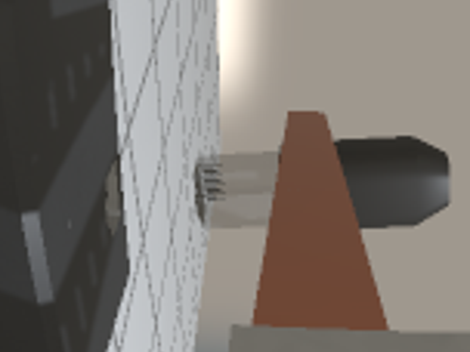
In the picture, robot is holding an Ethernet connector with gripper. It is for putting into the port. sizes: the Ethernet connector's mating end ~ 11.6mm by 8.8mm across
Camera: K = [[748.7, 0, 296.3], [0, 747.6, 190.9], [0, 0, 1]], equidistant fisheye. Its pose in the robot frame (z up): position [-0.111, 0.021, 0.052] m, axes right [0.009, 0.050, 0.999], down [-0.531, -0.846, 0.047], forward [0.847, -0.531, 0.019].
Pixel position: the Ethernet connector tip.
(199, 192)
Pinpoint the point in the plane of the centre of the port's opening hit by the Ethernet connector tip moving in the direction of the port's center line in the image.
(118, 189)
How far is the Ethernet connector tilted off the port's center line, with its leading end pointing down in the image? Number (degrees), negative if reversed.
6
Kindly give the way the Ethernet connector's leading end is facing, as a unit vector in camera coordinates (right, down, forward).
[-1.00, 0.06, 0.04]
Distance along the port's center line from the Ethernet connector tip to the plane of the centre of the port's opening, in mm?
15.1 mm
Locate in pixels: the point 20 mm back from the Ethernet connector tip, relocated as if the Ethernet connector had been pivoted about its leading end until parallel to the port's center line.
(310, 198)
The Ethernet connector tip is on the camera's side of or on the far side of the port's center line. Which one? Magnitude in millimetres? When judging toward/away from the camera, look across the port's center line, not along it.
Hard to tell from this view: probably between 1.0 mm to the far side and 12.0 mm to the far side. A closer look or another angle would help.
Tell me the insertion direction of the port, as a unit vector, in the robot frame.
[0.00, 0.00, -1.00]
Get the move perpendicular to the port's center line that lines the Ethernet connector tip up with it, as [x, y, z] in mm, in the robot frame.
[-3.7, 0.2, 0.0]
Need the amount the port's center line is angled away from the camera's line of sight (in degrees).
77
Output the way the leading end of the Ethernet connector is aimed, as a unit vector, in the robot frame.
[0.00, -0.12, -0.99]
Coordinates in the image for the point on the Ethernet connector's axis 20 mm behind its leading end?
(310, 186)
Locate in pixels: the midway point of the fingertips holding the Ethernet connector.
(302, 170)
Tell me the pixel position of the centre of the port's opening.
(113, 199)
